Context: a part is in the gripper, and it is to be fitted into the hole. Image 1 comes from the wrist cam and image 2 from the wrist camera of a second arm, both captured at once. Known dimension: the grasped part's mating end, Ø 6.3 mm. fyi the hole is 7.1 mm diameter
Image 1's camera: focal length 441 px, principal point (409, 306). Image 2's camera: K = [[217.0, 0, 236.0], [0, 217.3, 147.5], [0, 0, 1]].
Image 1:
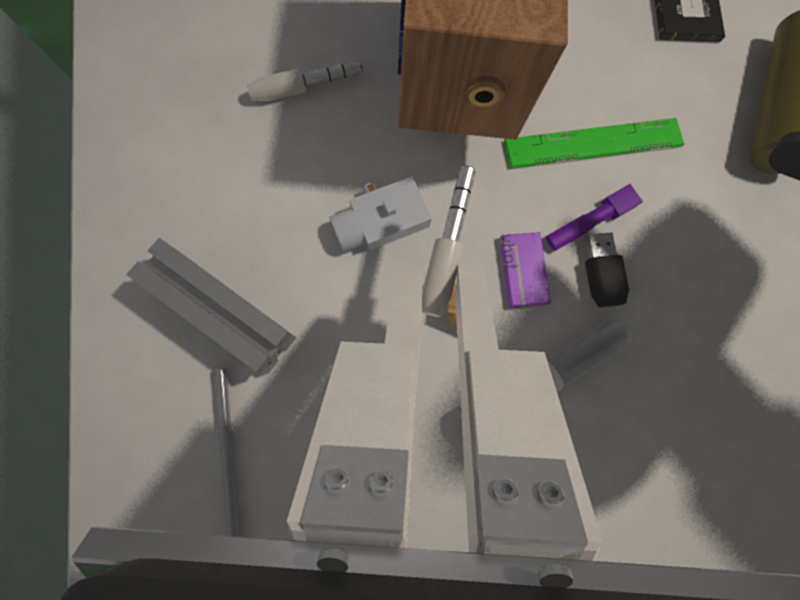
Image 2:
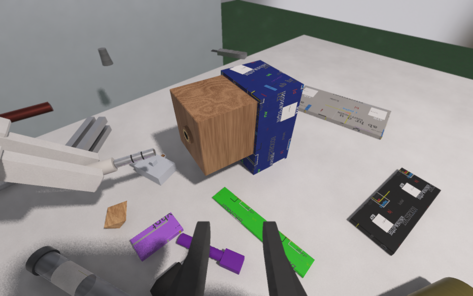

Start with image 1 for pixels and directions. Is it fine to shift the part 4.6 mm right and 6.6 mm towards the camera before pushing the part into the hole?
No. Tilt the part's back end 10.6° right, pivoting on its tip. Then make that move, and slide it straight in.
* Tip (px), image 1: (468, 168)
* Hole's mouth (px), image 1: (484, 96)
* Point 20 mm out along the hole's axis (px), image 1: (481, 145)
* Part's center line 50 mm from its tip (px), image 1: (436, 295)
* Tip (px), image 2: (155, 151)
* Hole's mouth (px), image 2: (186, 135)
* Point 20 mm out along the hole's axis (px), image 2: (161, 144)
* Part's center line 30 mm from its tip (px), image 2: (114, 164)
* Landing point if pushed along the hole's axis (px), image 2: (185, 140)
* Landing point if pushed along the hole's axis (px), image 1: (471, 108)
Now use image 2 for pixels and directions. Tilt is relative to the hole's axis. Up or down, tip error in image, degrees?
Down 3.7°
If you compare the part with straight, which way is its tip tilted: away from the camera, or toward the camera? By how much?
Toward the camera, 10.1 degrees
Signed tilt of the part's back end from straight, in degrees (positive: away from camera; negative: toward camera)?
+10.1°
